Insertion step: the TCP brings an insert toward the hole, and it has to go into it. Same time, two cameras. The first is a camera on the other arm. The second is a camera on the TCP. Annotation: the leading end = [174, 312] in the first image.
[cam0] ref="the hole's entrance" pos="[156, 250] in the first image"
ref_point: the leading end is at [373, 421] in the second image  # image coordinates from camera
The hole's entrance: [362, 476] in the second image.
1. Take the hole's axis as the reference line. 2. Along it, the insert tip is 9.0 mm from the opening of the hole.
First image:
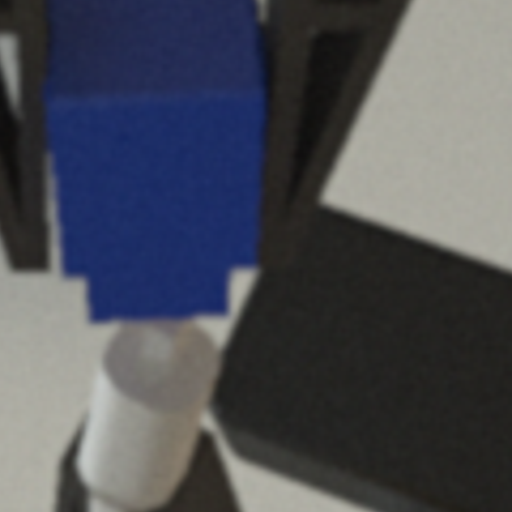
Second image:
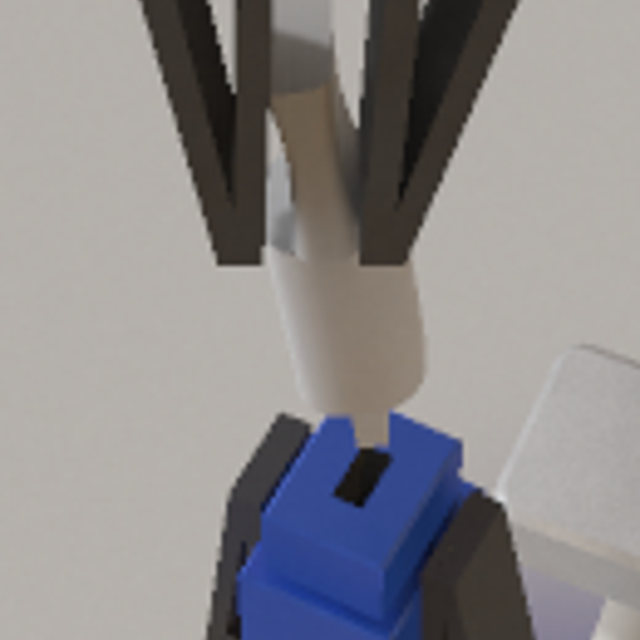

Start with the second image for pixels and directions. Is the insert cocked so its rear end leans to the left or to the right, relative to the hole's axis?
left

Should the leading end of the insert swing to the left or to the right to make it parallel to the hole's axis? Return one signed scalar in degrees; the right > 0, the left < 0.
-9

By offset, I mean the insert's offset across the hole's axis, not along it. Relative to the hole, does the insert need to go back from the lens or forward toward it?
Back from the lens, 1.7 mm.

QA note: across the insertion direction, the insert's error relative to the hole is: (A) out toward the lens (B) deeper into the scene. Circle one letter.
A

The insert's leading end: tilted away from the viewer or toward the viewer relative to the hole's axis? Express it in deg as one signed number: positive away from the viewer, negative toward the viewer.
-5

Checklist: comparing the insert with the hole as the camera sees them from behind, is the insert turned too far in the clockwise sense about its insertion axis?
No

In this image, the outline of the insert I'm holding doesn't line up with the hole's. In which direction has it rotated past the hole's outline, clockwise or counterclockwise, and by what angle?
Counterclockwise, 30°.

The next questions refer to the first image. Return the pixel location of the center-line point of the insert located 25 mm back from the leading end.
[126, 487]

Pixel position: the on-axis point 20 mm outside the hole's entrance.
[159, 408]

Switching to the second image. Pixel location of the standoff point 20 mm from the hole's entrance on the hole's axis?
[366, 297]

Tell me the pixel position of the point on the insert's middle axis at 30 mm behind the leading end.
[303, 72]

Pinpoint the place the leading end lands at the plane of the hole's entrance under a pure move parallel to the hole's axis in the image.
[371, 495]

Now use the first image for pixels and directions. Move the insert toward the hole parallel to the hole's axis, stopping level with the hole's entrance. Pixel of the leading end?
[174, 235]

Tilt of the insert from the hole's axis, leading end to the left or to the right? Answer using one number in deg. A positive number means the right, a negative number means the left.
+10

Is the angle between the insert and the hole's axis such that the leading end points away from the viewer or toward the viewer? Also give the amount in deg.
away, 1°

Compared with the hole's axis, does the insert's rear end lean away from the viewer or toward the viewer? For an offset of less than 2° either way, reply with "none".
none
